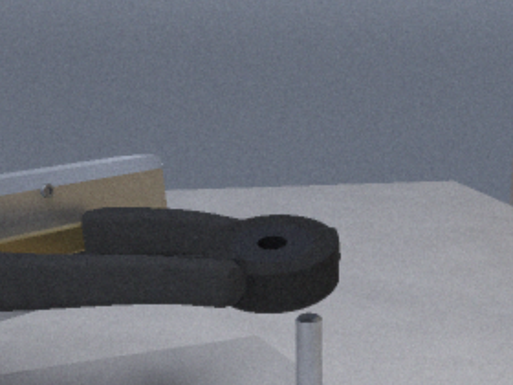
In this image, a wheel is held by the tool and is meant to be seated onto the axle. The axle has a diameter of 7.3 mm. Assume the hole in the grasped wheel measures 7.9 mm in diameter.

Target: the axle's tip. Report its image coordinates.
(308,315)
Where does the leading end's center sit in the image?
(275,282)
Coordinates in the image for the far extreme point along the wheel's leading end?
(275,252)
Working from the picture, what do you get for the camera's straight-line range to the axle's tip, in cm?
26.0 cm
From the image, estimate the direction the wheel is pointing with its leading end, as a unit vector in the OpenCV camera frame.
[0.02, 0.84, 0.54]
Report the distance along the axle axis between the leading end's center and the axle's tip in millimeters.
9.2 mm
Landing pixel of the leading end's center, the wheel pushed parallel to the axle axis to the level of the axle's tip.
(275,314)
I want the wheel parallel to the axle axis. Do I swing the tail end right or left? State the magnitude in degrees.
Right, 3°
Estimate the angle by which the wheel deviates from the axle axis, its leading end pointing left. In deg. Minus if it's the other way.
-3
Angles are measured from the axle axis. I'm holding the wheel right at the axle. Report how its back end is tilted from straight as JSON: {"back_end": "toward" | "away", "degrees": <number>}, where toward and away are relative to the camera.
{"back_end": "toward", "degrees": 14}
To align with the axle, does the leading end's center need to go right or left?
Right
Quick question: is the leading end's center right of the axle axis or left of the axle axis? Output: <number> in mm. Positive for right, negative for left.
-8.9
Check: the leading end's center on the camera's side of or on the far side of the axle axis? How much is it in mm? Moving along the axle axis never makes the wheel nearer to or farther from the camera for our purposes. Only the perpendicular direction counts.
Far side, 1.1 mm
